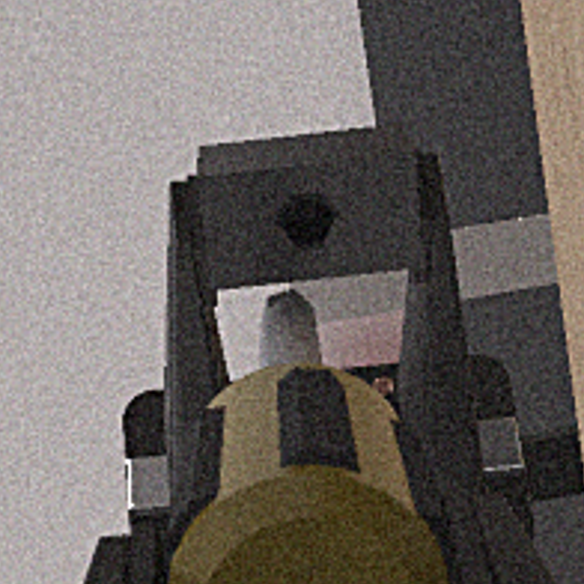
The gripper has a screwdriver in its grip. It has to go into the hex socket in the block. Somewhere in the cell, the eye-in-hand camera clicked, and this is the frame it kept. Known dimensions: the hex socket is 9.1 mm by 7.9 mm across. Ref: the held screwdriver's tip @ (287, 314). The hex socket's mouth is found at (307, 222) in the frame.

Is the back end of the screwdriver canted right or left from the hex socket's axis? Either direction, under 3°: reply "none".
none
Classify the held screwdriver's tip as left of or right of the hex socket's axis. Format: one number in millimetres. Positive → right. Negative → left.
-5.4
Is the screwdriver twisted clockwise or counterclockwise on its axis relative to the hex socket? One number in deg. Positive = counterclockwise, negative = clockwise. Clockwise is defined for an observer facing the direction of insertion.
12
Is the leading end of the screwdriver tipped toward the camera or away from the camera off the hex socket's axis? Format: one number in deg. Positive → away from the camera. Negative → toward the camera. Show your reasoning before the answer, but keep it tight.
If it were straight, the screwdriver would be seen about 24° from end-on
It's seen about 13° from end-on
Its back end leans 24 - 13 = 11° toward the camera, so its leading end points away from the camera
So: 11
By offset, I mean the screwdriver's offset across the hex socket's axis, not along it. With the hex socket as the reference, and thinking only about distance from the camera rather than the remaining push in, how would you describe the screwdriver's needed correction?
Closer to the camera
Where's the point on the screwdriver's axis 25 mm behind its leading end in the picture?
(290, 354)
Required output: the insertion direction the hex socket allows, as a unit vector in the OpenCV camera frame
[-0.04, -0.49, 0.87]
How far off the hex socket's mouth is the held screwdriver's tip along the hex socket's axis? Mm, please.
9.6 mm
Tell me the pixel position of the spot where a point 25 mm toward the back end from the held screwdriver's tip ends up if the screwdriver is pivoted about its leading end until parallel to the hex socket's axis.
(295, 384)
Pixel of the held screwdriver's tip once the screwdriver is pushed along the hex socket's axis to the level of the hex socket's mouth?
(284, 290)
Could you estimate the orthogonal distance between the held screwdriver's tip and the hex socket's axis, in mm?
12.2
